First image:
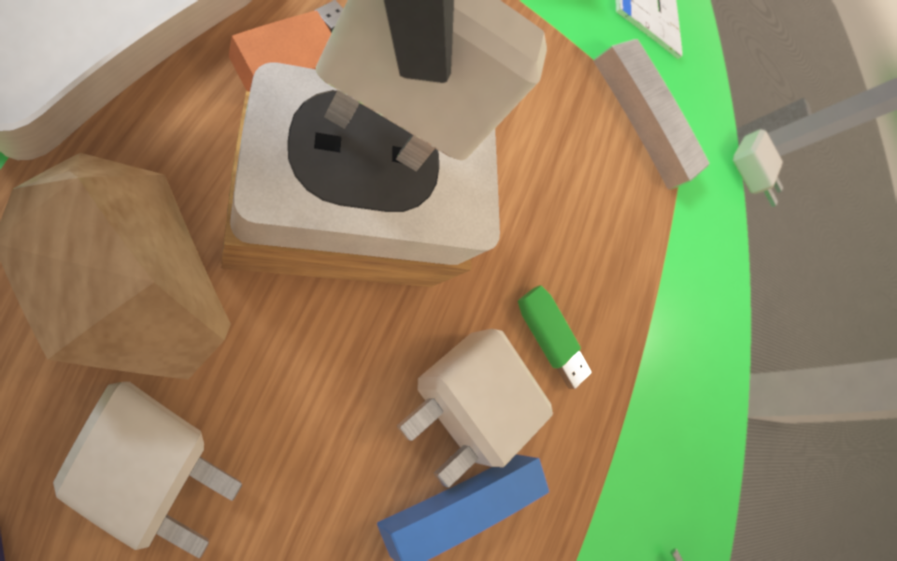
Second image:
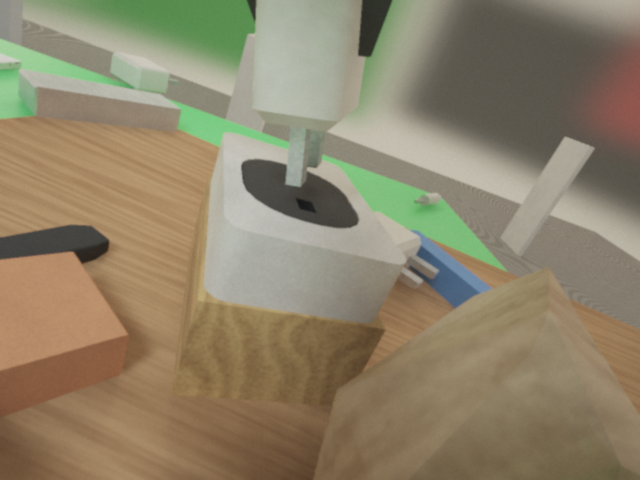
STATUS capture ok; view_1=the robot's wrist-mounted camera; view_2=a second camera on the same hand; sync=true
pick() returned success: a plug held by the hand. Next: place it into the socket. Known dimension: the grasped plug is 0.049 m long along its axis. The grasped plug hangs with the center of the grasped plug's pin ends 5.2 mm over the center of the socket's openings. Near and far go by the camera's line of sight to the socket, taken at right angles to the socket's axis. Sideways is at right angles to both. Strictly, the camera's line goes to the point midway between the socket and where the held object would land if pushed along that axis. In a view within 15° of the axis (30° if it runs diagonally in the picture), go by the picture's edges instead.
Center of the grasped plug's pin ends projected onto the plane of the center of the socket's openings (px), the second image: (299, 190)
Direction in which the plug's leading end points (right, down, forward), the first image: [-0.49, 0.39, 0.78]
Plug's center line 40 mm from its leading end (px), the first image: (447, 29)
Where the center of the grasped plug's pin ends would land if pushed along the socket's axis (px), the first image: (366, 148)
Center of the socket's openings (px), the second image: (299, 189)
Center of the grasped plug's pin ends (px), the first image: (372, 140)
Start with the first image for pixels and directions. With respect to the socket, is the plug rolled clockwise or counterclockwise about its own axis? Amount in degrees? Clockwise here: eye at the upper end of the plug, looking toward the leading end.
Clockwise, 24°
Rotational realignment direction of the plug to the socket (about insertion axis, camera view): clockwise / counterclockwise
counterclockwise
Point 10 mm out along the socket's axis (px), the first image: (379, 132)
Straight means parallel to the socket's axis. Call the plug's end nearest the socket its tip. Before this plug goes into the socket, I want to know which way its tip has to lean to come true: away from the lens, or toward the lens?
Away from the lens
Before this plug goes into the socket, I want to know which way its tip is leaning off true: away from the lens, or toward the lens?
Toward the lens
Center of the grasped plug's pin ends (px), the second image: (305, 174)
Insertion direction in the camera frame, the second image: [-0.35, 0.84, 0.41]
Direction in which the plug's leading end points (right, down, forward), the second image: [-0.11, 0.90, 0.42]
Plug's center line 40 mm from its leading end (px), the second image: (321, 19)
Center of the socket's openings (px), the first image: (366, 148)
